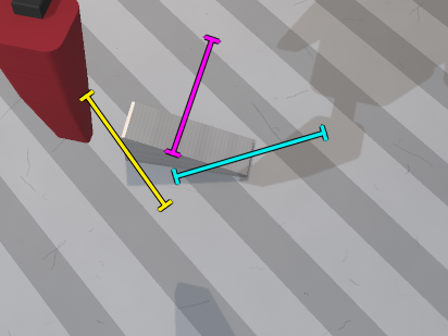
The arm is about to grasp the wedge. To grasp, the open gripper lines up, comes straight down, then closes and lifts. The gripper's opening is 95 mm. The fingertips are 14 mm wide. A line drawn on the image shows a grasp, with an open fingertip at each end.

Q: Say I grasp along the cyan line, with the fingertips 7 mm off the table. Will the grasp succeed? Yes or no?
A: No
